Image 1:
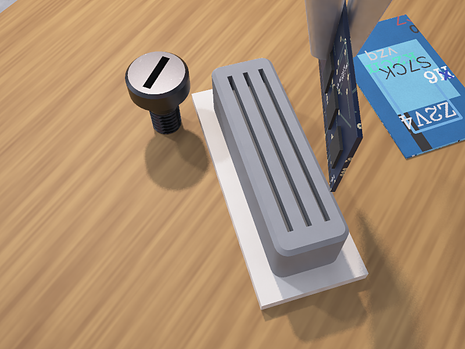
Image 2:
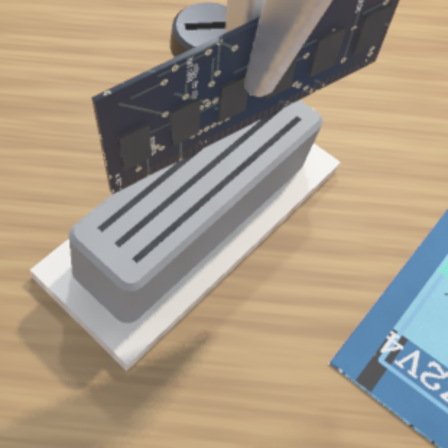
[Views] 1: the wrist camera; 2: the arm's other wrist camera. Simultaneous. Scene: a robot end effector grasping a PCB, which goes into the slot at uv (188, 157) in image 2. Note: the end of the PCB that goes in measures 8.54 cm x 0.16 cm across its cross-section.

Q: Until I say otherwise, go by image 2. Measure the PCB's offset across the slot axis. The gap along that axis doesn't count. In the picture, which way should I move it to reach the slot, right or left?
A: left

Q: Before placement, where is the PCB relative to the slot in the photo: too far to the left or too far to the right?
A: It's too far to the right.

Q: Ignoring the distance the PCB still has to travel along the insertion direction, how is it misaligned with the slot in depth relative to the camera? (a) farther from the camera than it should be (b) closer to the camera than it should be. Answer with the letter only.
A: b

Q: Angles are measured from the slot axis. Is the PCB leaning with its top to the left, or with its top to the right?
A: Top to the left

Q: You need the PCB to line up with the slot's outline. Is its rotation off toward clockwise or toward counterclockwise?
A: It's off toward clockwise.

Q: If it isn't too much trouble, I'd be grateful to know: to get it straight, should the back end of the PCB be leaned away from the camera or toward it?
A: Away

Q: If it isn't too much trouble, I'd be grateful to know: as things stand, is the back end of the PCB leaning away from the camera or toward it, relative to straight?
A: Toward

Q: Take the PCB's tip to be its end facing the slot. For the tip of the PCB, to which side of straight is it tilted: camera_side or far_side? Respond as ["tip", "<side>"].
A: ["tip", "far_side"]
